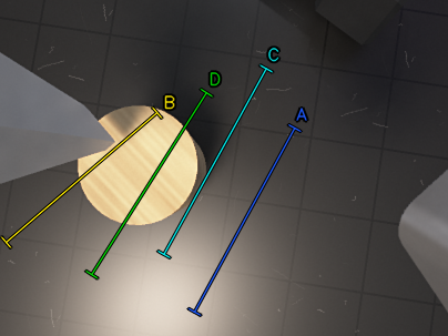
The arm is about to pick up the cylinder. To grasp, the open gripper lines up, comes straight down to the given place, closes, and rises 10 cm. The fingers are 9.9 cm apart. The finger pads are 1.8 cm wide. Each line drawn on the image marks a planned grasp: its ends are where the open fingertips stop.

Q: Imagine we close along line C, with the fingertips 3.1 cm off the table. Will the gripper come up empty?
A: Yes
